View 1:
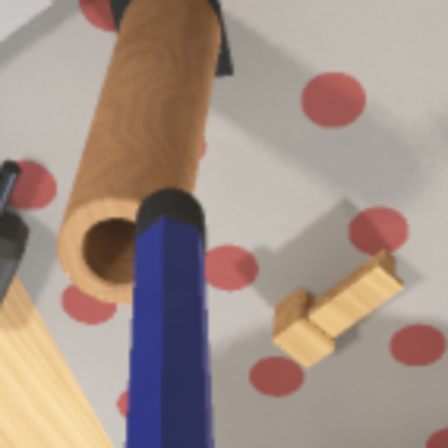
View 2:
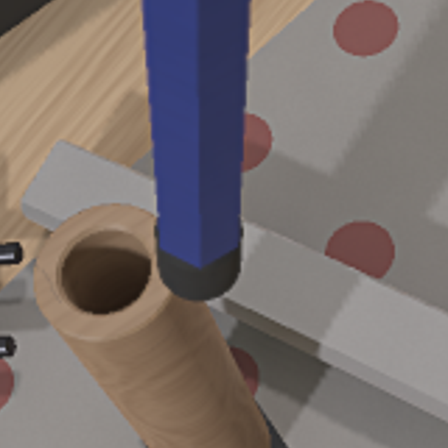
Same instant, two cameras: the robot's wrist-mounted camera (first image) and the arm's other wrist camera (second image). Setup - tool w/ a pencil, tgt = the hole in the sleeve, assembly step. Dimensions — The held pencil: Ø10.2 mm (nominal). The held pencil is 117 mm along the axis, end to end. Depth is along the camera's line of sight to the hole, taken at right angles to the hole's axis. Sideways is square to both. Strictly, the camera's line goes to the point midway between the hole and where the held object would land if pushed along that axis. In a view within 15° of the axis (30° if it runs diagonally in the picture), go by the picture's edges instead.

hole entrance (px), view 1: (119, 253)
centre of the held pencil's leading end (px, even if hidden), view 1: (170, 218)
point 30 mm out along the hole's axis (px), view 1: (91, 369)
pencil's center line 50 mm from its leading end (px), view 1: (170, 381)
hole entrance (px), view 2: (104, 269)
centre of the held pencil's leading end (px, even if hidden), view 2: (199, 265)
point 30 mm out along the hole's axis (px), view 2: (36, 162)
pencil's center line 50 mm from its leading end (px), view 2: (196, 56)
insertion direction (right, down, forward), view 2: [0.16, 0.27, 0.95]
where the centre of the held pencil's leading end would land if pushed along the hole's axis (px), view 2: (211, 291)
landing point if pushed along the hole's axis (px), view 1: (175, 190)

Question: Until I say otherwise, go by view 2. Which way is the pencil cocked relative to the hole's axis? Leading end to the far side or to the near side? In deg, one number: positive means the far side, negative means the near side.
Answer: +7

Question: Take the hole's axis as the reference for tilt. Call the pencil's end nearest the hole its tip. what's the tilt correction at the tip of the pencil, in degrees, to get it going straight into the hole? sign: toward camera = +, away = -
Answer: +7°

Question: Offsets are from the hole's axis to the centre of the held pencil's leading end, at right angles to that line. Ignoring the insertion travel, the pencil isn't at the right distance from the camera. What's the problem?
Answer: It's too close to the camera.

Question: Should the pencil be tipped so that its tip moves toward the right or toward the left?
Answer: Its tip should move toward the right.

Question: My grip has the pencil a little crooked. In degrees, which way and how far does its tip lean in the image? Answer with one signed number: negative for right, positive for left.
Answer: 9°
